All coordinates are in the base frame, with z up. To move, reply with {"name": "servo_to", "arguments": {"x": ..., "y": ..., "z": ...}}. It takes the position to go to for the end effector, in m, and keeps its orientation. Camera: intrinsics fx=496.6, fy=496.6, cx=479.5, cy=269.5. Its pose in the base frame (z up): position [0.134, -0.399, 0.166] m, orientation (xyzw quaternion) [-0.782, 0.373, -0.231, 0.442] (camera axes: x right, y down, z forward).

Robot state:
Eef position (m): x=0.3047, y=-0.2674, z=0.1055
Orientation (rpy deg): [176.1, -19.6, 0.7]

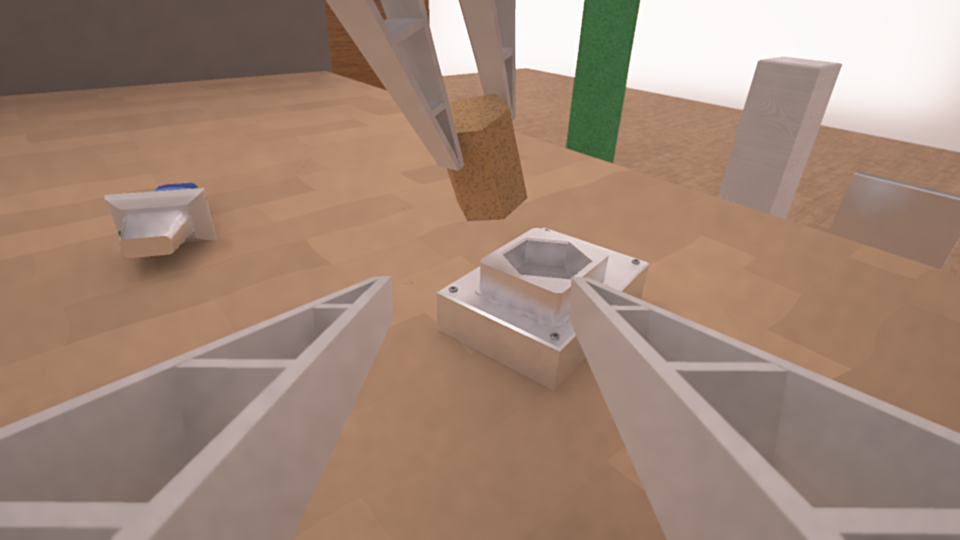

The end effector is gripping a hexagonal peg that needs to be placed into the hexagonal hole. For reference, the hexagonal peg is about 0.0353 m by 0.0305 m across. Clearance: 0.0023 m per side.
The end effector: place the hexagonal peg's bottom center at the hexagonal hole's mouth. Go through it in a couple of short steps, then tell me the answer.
Now at x=0.3047, y=-0.2674, z=0.1055
Move by x=-0.0014, y=-0.0336, z=-0.0184
x: 0.3047 - 0.0014 = 0.3033
y: -0.2674 - 0.0336 = -0.3010
z: 0.1055 - 0.0184 = 0.0871
=> {"name": "servo_to", "arguments": {"x": 0.3033, "y": -0.3010, "z": 0.0871}}
